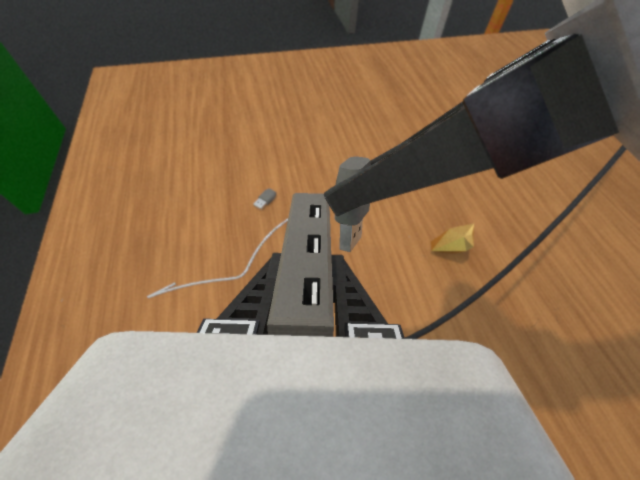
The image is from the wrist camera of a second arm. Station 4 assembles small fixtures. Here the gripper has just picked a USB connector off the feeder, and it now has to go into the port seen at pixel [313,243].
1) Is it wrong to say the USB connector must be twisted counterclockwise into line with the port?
No
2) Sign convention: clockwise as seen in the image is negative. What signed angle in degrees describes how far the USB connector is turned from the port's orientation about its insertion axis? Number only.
-26
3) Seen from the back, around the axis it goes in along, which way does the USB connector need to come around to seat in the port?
Counterclockwise
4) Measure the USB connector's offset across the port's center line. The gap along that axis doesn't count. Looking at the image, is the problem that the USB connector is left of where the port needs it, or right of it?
It's right of it.
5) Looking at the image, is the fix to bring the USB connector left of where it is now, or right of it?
The fix is to bring it left.
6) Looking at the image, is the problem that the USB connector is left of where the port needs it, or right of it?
It's right of it.
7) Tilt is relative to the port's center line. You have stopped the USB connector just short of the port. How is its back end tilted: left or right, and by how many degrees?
Left, 2°
